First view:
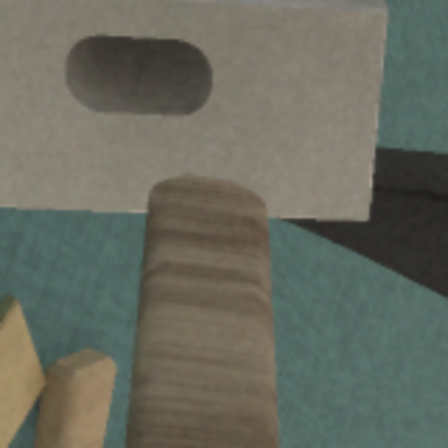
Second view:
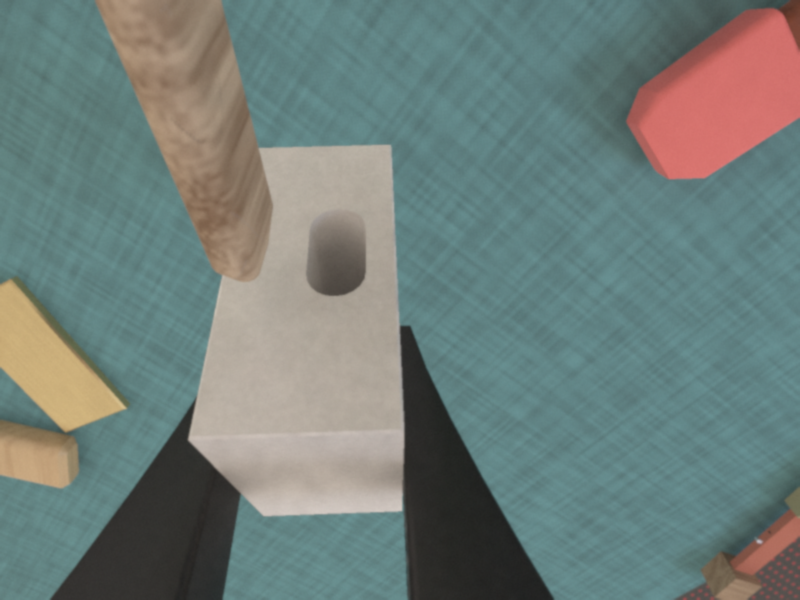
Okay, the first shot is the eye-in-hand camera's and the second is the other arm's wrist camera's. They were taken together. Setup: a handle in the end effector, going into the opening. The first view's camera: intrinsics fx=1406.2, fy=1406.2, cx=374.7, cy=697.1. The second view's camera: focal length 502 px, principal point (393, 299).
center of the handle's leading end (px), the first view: (208, 191)
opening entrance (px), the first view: (139, 76)
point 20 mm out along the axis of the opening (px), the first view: (139, 155)
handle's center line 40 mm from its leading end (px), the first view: (204, 390)
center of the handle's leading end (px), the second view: (251, 257)
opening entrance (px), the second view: (336, 249)
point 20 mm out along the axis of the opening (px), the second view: (317, 120)
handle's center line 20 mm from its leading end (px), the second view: (196, 93)
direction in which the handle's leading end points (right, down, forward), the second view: [0.00, 0.61, 0.79]
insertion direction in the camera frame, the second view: [0.01, 0.57, 0.82]
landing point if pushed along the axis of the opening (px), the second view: (265, 294)
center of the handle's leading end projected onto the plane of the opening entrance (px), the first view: (206, 162)
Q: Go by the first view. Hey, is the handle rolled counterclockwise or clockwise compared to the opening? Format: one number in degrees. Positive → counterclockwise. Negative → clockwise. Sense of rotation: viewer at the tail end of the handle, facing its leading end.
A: -5
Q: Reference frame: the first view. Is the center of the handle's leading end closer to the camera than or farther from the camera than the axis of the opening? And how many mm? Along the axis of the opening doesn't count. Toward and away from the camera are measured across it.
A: farther, 9.0 mm
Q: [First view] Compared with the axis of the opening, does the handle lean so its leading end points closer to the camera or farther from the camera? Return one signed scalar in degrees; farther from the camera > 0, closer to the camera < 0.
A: 0
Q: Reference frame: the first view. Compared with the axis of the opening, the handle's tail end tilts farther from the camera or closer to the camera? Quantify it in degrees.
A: 0°
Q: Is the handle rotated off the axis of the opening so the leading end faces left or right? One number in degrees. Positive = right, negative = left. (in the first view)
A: +2
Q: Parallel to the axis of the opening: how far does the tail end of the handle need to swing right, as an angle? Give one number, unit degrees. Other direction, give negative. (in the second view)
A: -1
